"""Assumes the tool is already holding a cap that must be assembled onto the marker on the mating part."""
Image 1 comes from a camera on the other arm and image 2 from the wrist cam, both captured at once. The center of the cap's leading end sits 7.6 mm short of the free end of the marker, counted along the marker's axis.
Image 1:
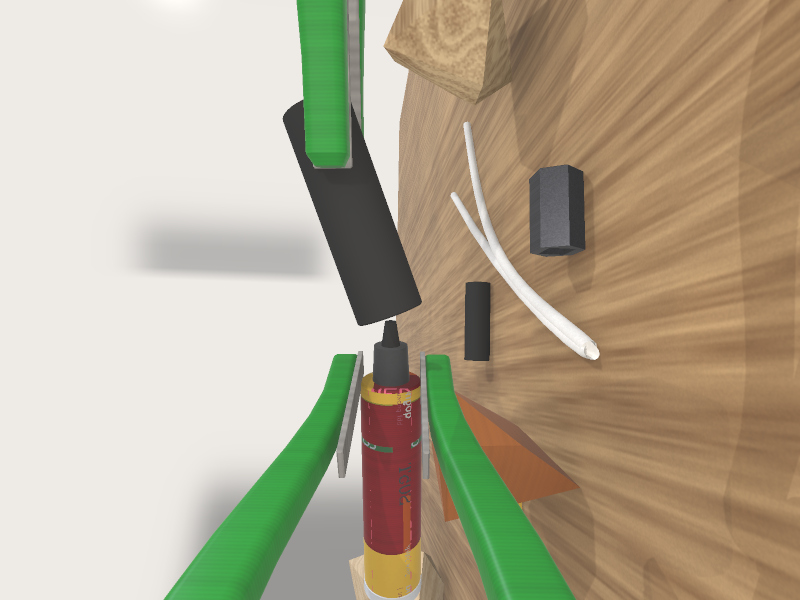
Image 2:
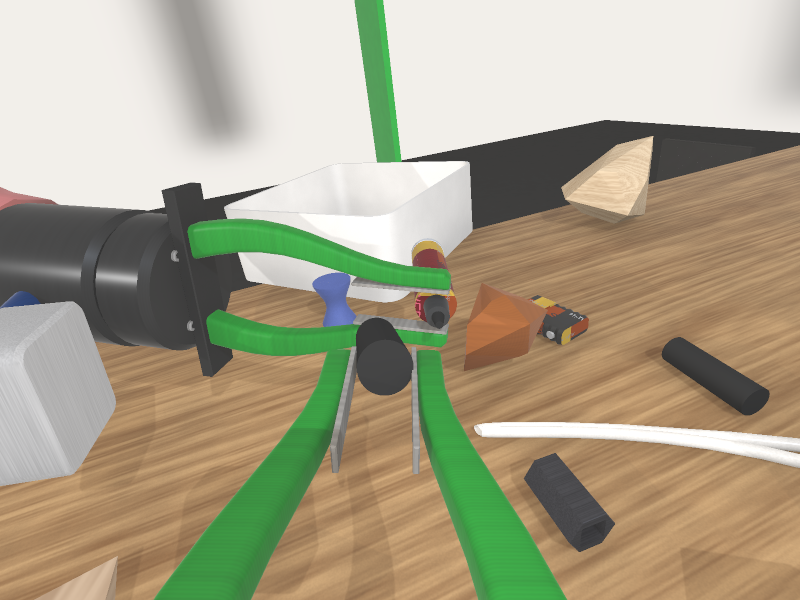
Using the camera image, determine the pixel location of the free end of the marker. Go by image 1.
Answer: [390, 321]

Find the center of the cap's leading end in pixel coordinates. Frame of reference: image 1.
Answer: [390, 314]

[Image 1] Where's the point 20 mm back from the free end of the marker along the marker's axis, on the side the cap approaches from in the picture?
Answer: [390, 248]

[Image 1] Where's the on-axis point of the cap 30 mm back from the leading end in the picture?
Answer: [343, 183]

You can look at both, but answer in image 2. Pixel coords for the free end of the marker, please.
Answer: [439, 325]

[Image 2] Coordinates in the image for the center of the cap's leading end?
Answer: [376, 337]

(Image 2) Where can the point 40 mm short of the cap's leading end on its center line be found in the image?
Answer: [383, 362]

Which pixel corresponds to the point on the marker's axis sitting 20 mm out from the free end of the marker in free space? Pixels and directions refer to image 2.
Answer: [443, 352]

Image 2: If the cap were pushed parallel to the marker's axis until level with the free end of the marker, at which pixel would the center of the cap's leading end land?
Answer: [377, 327]

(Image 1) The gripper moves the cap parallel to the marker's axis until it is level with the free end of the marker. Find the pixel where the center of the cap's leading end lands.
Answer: [390, 347]

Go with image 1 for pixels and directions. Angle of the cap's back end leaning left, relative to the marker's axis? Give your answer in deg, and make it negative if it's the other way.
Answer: 19

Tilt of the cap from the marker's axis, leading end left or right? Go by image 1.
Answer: Right

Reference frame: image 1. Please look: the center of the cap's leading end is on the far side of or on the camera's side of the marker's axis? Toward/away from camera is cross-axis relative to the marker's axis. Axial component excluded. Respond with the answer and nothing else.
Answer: Camera's side

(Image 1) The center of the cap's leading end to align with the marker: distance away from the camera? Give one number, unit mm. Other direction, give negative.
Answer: 24

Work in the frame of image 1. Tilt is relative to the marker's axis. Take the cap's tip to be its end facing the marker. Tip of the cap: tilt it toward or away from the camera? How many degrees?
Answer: Away, 8°

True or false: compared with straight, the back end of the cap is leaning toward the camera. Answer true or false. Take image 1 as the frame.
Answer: false
